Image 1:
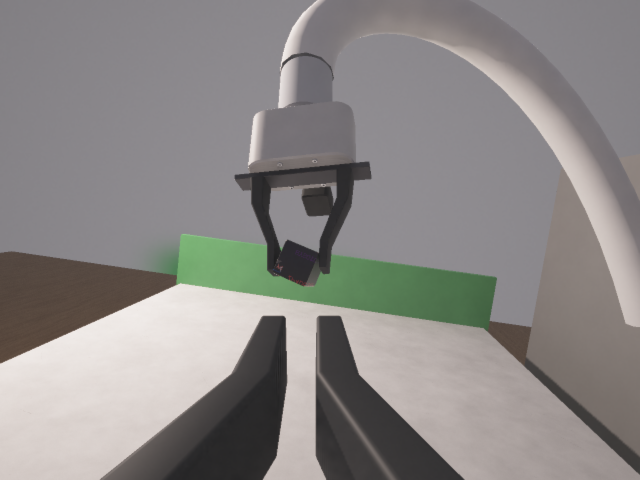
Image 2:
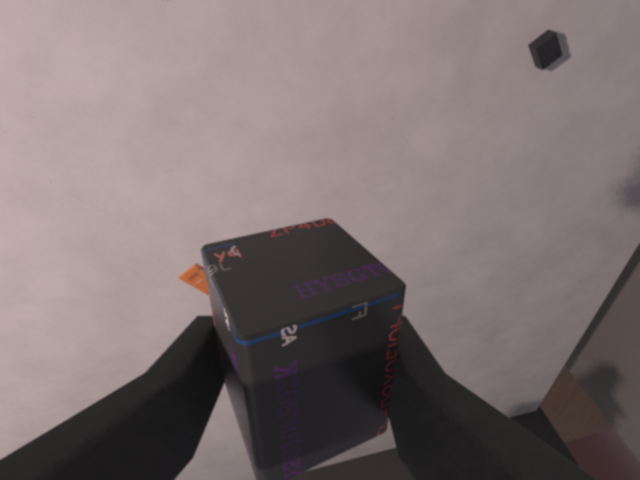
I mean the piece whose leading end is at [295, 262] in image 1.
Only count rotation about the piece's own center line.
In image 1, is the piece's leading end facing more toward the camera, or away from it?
Toward
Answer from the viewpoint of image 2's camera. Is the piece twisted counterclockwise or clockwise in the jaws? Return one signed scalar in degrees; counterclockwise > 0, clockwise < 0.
26
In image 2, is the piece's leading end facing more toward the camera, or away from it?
Away
